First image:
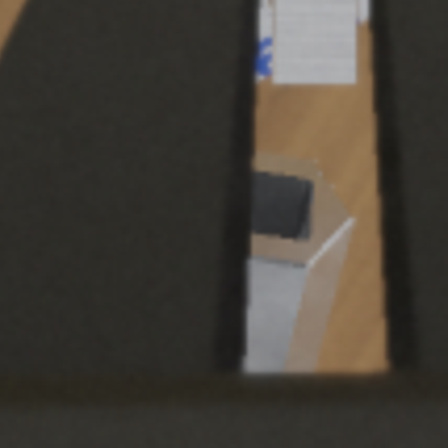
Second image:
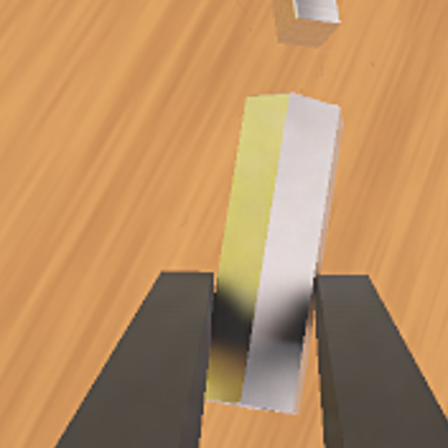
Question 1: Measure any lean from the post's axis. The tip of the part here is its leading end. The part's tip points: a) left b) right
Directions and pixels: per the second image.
b

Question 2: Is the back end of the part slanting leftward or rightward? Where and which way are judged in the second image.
It slants leftward.

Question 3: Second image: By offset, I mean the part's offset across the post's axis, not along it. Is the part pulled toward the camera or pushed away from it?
pulled

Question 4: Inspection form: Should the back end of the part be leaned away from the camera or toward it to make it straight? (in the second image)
The back end should be leaned 8° toward the camera.

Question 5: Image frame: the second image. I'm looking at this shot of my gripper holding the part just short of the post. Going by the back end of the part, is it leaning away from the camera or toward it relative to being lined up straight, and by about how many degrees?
Away from the camera, 8°

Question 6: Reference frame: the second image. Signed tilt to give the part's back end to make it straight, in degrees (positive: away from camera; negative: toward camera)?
-8°

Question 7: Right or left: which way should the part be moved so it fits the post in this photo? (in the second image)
right

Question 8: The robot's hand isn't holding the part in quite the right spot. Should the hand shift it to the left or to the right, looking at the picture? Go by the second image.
It should shift it to the right.
